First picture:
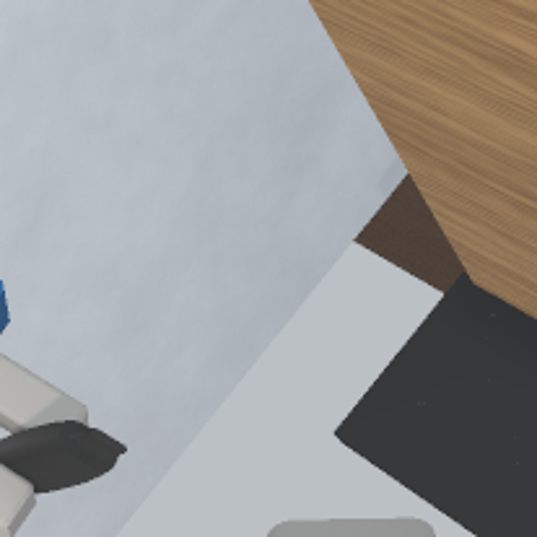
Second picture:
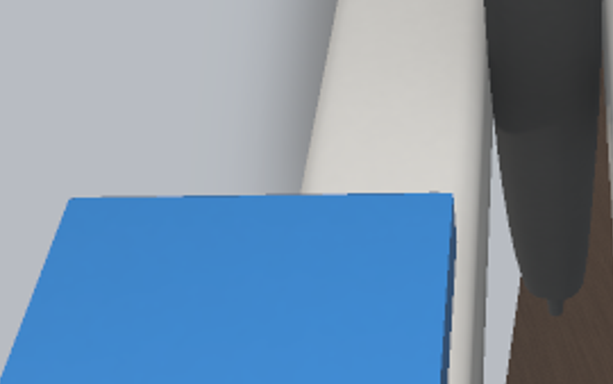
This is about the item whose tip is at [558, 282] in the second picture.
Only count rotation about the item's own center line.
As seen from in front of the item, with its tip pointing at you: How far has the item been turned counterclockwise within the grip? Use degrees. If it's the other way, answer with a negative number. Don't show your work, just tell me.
+6
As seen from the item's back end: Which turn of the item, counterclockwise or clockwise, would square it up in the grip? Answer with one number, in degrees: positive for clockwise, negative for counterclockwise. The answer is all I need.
-6
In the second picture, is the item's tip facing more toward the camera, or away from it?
Away
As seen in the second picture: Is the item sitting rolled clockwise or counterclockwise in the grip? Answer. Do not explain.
Clockwise
